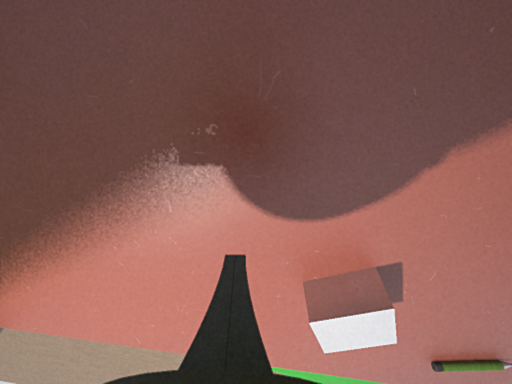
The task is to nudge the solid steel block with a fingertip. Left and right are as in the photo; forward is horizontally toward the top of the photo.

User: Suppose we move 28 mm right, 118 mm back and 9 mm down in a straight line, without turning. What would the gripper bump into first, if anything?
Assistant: Nothing
